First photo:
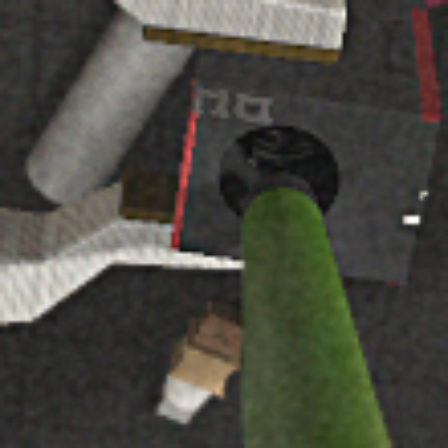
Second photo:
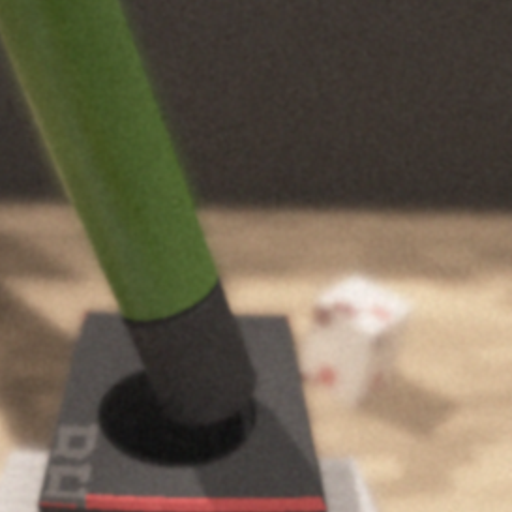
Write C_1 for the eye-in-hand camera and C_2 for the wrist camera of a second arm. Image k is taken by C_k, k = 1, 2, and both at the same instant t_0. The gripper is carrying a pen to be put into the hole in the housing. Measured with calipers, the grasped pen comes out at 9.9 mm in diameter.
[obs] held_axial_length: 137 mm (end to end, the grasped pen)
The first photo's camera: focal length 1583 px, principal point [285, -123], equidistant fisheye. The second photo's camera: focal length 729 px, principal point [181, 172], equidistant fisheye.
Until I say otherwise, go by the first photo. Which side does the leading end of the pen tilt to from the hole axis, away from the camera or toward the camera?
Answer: away

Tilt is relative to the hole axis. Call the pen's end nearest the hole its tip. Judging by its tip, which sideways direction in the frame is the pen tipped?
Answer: Left

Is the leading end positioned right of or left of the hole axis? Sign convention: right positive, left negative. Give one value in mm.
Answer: 0

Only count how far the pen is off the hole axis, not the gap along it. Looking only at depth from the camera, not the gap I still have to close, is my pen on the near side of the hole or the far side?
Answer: It's on the far side.

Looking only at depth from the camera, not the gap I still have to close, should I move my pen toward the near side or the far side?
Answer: Toward the near side.
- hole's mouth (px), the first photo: [279, 179]
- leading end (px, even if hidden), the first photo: [279, 209]
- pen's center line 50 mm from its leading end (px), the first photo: [292, 292]
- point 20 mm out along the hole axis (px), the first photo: [272, 257]
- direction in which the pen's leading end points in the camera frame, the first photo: [-0.03, 0.04, 1.00]
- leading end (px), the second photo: [212, 397]
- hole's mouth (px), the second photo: [176, 412]
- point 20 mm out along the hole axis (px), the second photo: [179, 236]
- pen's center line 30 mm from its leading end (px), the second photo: [101, 124]
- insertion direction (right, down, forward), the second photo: [-0.01, 0.92, 0.38]
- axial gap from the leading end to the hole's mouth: 1 mm
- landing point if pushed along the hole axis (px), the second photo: [212, 408]
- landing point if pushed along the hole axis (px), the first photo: [280, 203]
